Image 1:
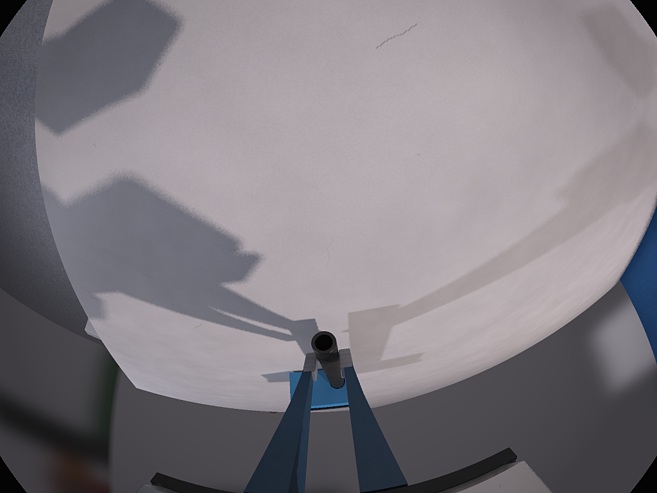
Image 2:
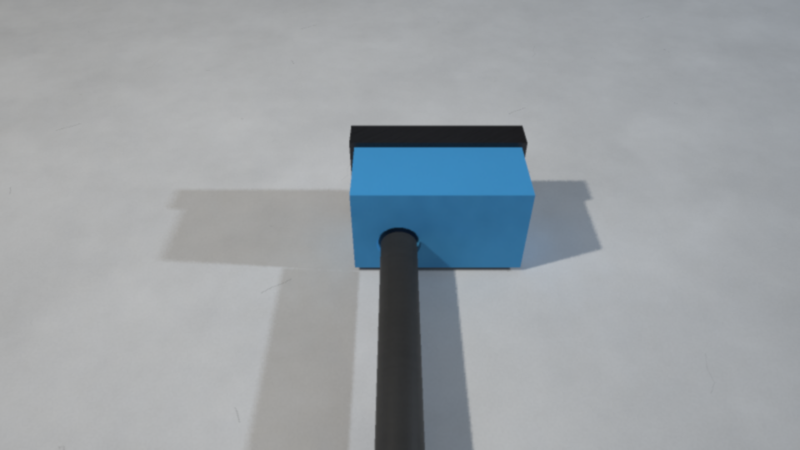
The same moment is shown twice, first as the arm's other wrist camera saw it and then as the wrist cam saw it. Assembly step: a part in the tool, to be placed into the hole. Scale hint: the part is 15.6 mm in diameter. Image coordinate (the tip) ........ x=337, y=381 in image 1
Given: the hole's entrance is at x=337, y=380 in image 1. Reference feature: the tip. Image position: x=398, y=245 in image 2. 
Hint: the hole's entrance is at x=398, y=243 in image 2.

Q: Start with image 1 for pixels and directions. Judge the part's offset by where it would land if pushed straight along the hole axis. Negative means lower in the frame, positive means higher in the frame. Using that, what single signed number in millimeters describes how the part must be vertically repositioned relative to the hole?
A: +1.0 mm
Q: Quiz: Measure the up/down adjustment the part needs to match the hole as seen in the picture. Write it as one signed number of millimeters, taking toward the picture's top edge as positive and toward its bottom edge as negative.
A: +1.0 mm
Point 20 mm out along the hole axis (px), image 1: x=336, y=377
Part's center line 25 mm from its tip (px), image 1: x=335, y=377
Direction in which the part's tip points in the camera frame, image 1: [0.09, 0.67, 0.74]
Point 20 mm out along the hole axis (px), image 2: x=398, y=278
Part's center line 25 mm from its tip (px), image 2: x=399, y=289
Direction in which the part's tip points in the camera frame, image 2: [0.00, -0.67, 0.74]
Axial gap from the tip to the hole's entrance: 1.9 mm
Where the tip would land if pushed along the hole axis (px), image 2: x=398, y=242
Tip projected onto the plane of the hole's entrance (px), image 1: x=337, y=381
